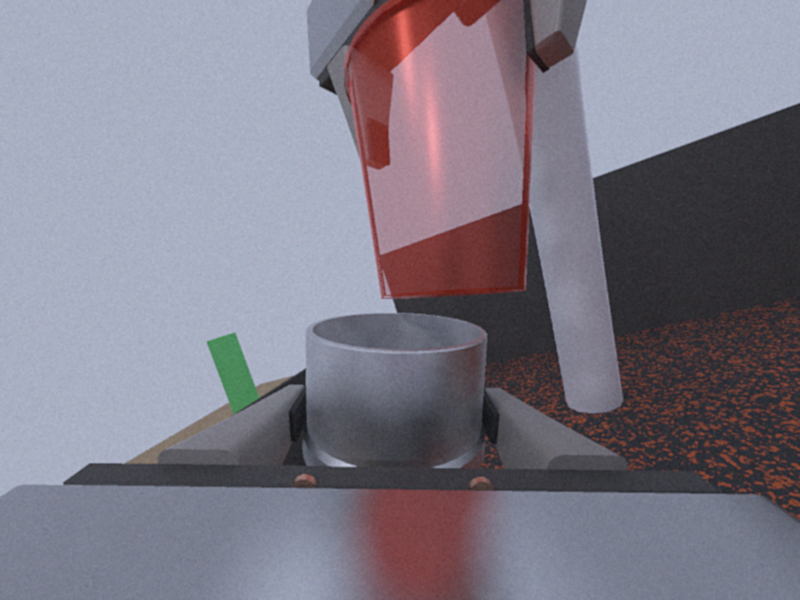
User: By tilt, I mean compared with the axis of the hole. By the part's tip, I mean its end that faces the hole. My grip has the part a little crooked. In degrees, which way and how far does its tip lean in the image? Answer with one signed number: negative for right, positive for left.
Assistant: -5°
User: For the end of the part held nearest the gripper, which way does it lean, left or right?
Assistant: left
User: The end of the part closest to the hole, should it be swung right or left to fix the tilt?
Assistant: It should be swung left.
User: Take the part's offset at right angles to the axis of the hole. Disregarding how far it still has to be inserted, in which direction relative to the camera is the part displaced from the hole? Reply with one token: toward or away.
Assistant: away
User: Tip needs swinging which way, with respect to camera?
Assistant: Away from the camera.
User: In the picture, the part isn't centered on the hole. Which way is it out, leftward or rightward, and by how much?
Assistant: Rightward, 18.0 mm
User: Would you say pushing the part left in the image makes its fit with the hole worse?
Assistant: No
